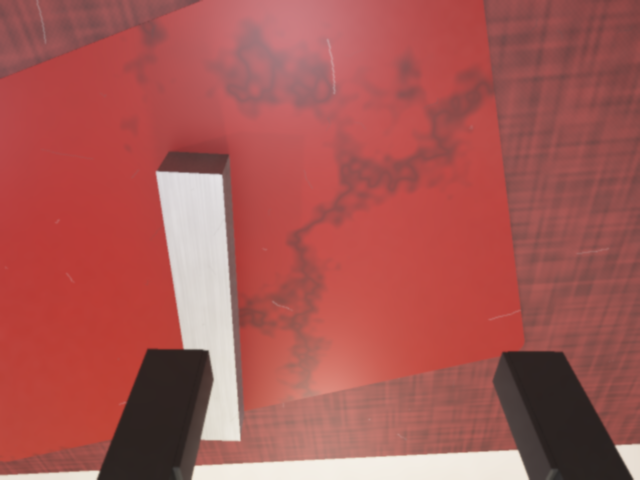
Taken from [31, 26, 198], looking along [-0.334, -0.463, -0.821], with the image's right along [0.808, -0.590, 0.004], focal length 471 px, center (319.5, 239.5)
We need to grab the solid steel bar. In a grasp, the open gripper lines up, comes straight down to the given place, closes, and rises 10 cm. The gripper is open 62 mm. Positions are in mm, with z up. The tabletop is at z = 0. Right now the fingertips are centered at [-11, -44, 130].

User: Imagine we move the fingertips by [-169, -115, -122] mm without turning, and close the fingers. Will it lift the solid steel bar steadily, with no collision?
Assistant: No.

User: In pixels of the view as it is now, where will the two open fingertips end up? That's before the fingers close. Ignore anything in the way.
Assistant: [180, 414] and [274, 415]

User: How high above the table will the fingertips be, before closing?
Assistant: 8 mm

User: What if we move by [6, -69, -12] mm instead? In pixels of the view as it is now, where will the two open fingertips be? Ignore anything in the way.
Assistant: [392, 448] and [597, 449]

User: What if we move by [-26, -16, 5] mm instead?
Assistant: [173, 459] and [428, 460]

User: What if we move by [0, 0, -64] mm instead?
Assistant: [247, 210] and [435, 211]

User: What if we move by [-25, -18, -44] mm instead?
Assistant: [218, 320] and [407, 321]
